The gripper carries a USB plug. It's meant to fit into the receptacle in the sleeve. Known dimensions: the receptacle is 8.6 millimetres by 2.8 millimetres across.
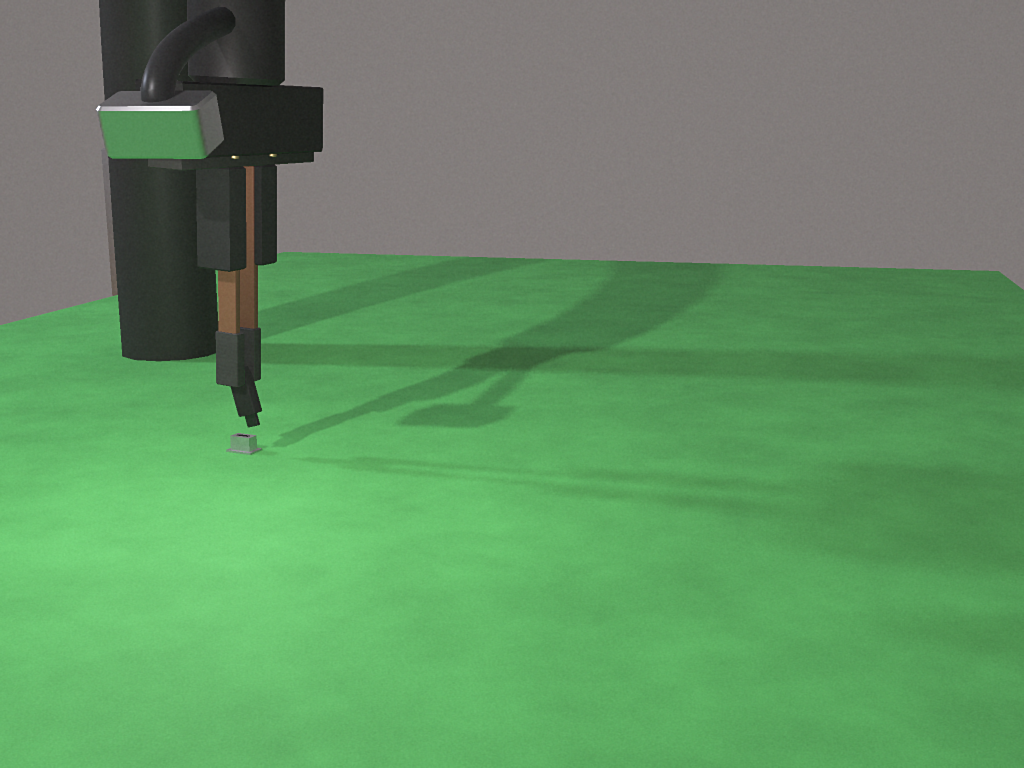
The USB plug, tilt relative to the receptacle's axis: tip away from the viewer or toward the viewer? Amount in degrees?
10° toward
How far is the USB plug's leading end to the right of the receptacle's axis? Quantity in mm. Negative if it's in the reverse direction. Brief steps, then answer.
Tip at (253, 426), receptacle at (243, 435)
Gap along the axis ≈ 7.9 mm
Pushed straight in, it lands at (254, 439)
Its miss has a component of 11.1 px to the right
Scale that way ≈ 1.81 px/mm
Offset = 11.1 / 1.81 = 6.1 mm
So: 6.1
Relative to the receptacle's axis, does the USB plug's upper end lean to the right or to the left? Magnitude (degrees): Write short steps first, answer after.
Tip at (253, 426)
20 mm back along its center line: (244, 391)
If it were straight, that would be at (252, 391)
The difference has a component of 7.6 px to the left
At about 1.84 px/mm, that's 7.6 / 1.84 = 4.1 mm
Its upper end leans asin(4.1 / 20) = 12° that way, so its tip points to the right
So: 12° left
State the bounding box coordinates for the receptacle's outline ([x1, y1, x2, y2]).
[236, 434, 249, 436]
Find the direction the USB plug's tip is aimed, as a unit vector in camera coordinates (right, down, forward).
[0.24, 0.97, 0.11]
